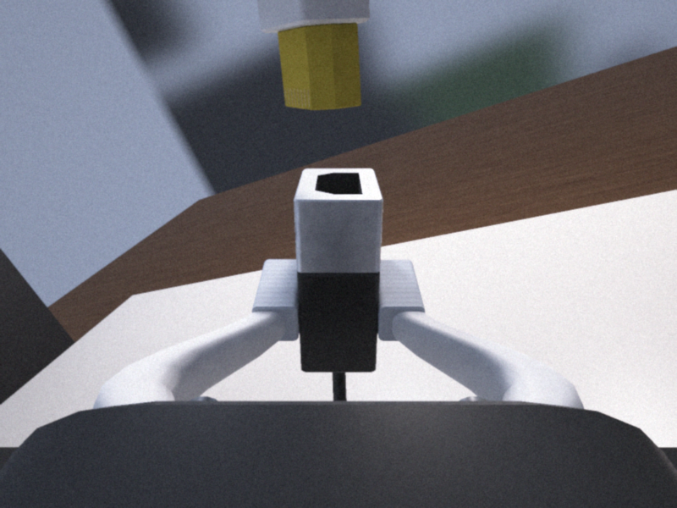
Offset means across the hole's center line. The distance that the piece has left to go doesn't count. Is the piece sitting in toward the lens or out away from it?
out
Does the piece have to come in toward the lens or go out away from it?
in
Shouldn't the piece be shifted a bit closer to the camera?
Yes
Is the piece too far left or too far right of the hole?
left
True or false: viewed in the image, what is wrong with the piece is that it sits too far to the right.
False
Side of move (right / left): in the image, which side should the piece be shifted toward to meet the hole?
Right
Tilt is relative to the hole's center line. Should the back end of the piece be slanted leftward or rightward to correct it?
It should be slanted rightward.
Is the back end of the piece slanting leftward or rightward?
It slants leftward.
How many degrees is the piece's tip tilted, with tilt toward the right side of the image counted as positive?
4°
